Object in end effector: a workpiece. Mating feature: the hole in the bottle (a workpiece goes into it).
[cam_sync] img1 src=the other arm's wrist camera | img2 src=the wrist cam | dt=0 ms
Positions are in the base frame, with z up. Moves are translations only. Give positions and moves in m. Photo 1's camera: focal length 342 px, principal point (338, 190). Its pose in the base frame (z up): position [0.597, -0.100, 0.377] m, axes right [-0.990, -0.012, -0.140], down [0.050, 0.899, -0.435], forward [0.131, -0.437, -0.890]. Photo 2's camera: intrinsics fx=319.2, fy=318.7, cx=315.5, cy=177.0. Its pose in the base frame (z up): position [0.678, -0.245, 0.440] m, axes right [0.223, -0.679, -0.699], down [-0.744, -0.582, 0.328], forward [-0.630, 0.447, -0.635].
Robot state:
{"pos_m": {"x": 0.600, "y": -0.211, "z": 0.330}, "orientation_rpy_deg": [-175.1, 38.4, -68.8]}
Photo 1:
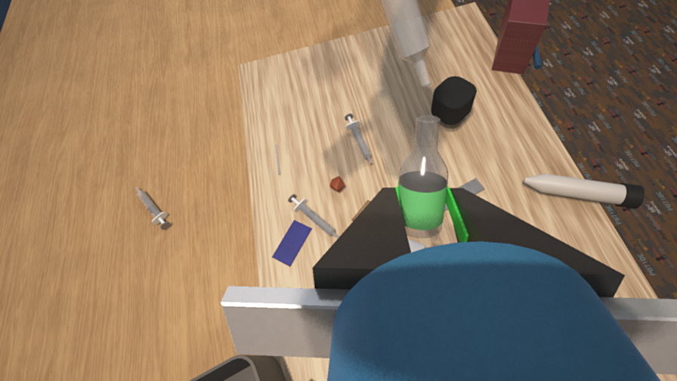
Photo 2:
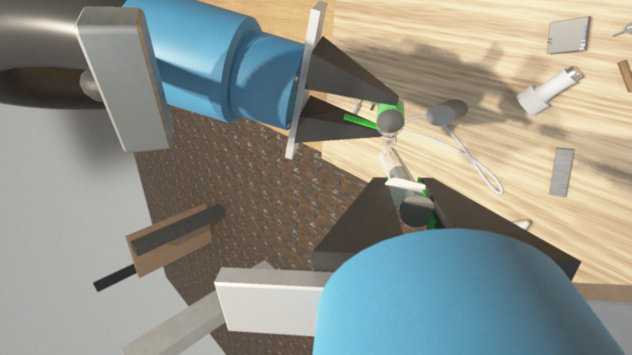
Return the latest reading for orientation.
[-175.1, 38.4, -68.8]
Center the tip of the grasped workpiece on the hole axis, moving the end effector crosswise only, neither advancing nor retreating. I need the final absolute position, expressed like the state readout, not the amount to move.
{"x": 0.598, "y": -0.213, "z": 0.328}
